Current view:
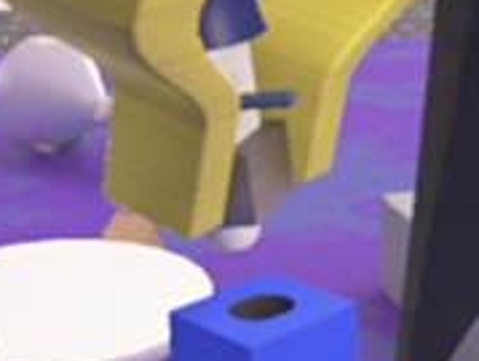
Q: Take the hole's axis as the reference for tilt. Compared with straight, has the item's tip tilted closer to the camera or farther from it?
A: Closer to the camera.
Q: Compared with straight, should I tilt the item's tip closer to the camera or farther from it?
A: Farther from the camera.
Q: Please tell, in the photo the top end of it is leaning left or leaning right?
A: left
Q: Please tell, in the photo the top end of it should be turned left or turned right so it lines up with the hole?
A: right
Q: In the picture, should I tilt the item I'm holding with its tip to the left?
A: Yes
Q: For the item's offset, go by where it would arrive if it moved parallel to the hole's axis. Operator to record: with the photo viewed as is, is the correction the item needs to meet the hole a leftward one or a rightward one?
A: Rightward
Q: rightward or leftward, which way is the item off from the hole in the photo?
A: leftward
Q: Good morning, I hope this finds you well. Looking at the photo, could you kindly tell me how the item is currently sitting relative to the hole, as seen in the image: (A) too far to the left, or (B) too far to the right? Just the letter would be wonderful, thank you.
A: A
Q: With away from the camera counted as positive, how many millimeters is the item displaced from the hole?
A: 6.2 mm
